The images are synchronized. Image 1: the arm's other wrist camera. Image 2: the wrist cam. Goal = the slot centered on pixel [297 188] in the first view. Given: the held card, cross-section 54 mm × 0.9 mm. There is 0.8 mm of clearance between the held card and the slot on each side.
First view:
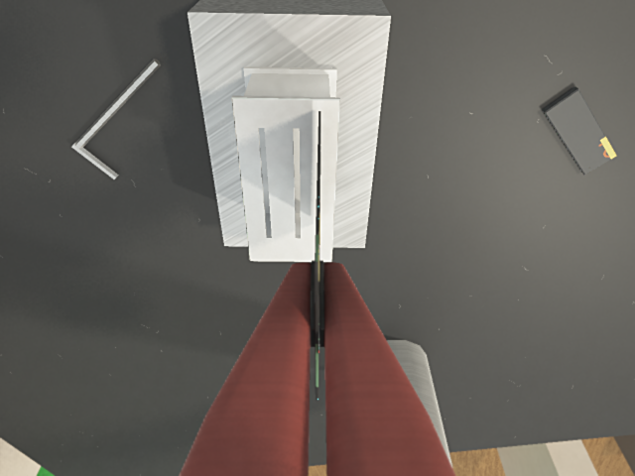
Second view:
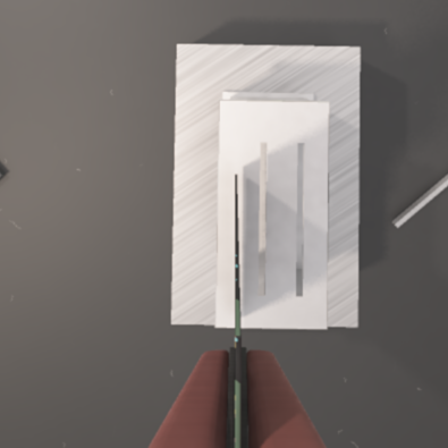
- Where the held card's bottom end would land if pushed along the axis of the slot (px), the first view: (319, 169)
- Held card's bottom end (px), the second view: (236, 249)
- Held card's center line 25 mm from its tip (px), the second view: (236, 289)
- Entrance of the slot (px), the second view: (262, 218)
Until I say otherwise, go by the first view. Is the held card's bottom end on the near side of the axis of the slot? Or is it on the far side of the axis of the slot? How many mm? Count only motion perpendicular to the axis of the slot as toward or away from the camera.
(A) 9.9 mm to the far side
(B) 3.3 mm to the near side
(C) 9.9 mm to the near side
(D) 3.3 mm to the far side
C
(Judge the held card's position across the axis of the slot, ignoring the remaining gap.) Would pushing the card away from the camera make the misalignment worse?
No
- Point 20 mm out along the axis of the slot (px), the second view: (266, 242)
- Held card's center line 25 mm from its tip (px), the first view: (319, 207)
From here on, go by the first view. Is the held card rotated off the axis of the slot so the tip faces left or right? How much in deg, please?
Right, 1°
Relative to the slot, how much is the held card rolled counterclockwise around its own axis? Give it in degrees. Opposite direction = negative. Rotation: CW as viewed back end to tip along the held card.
1
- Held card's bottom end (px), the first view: (319, 174)
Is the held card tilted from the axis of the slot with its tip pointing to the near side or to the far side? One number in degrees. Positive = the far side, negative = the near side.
1
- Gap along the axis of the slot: 3.8 mm
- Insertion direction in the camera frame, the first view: [0.00, -0.63, 0.78]
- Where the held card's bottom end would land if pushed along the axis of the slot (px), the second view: (236, 244)
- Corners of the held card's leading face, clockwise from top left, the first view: (318, 114), (321, 114), (320, 224), (318, 224)
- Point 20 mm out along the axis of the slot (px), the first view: (295, 215)
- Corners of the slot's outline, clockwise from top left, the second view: (260, 142), (267, 142), (265, 296), (258, 296)
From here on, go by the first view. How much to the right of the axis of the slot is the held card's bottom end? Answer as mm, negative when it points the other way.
9.3
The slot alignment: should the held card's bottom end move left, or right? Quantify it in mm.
Left, 9.3 mm
